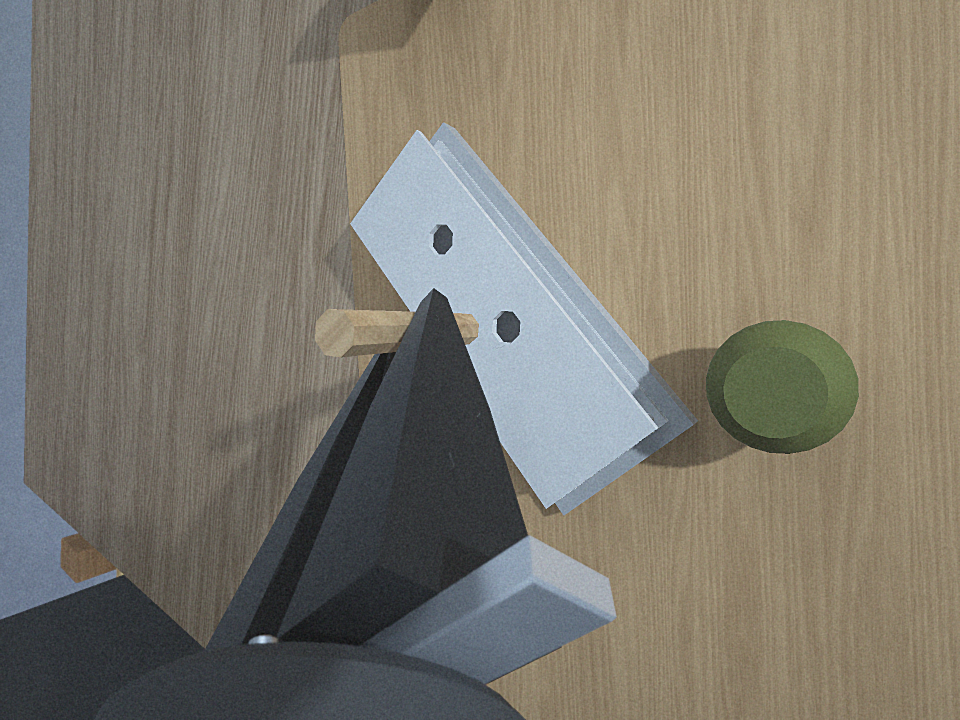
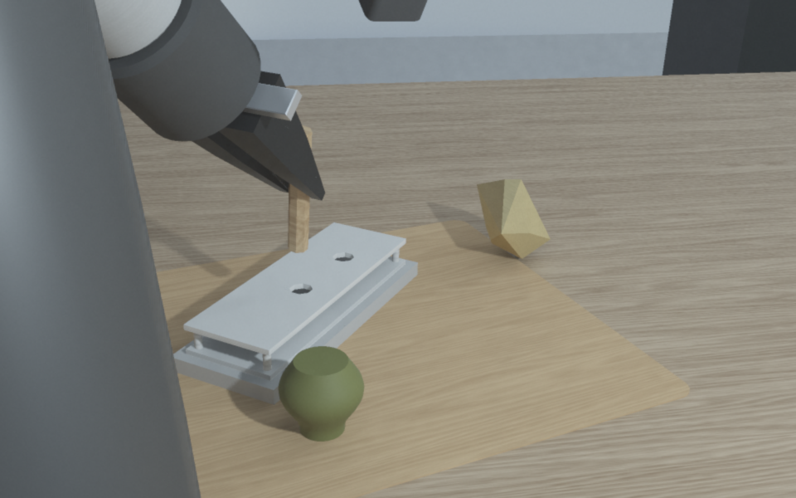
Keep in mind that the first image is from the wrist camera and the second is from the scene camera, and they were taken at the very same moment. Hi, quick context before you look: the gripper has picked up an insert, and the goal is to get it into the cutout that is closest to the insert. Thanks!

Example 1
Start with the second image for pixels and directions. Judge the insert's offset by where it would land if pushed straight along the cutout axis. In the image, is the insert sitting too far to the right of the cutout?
No
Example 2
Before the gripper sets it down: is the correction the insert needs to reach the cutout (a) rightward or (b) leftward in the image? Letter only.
a
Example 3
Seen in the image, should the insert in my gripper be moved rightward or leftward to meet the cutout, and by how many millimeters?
Rightward, 1.3 mm
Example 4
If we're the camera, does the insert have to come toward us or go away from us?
toward us
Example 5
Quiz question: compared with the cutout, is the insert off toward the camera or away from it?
Away from it
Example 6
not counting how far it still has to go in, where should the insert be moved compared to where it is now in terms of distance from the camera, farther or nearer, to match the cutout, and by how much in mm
nearer, 2.9 mm
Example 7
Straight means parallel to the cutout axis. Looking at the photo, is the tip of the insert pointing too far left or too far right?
It's pointing too far left.
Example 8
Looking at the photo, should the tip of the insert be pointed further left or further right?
It should be pointed further right.
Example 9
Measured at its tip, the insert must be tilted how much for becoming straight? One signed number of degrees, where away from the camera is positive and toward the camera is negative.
-9°
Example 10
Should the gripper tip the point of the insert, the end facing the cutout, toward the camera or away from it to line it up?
Toward the camera
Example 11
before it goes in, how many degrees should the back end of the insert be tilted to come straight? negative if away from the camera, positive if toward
-9°
